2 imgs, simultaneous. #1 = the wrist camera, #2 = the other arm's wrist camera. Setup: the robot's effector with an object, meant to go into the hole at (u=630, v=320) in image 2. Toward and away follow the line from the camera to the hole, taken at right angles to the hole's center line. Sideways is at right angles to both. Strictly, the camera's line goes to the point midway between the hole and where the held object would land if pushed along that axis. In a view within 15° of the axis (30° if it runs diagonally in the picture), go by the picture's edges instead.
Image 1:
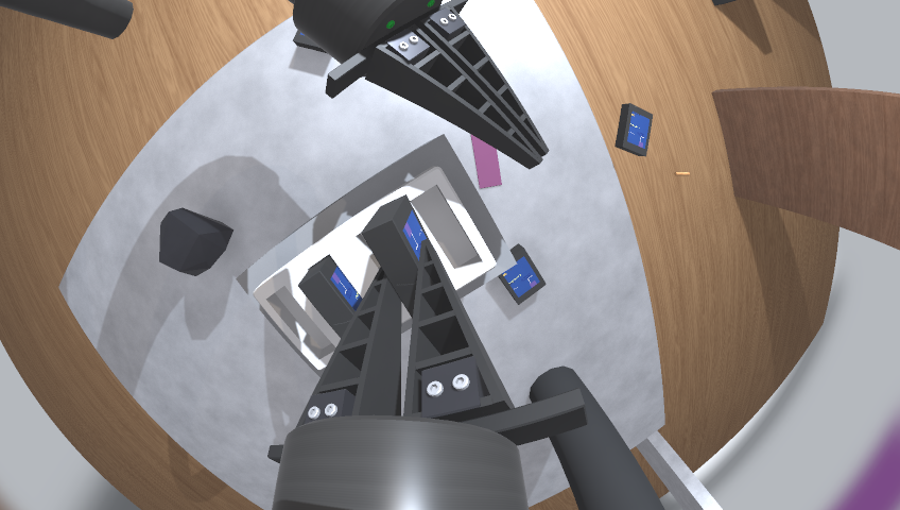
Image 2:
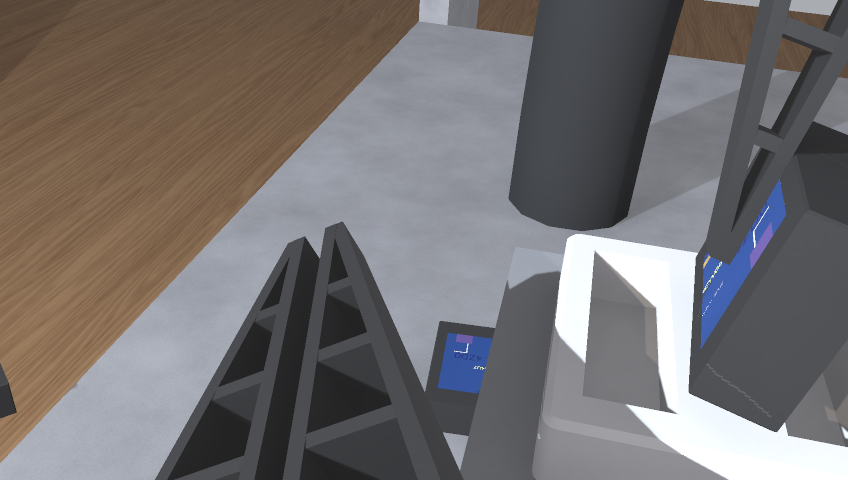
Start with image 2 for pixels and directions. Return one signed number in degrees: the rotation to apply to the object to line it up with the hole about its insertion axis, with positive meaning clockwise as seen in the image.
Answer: -6

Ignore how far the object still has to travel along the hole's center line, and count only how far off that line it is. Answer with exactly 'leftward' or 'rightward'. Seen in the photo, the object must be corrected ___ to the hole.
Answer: leftward

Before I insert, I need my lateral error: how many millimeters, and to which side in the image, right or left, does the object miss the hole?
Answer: 20.4 mm, right

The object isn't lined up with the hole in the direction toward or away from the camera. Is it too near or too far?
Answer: Too near

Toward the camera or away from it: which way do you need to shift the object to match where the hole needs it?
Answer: Away

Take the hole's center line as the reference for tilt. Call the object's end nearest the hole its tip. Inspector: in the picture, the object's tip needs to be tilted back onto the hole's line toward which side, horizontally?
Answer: Right
